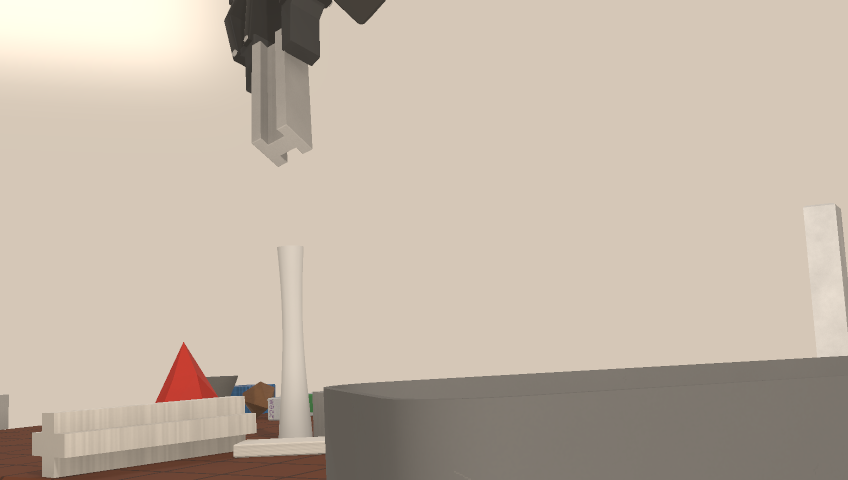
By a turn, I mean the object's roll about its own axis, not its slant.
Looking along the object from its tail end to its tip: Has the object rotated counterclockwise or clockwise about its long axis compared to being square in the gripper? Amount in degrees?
counterclockwise, 19 degrees
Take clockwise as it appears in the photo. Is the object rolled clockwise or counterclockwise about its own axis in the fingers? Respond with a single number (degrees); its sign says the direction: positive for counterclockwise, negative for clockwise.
-19
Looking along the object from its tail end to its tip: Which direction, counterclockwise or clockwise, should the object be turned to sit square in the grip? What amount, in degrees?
clockwise, 19 degrees
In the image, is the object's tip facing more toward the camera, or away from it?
toward
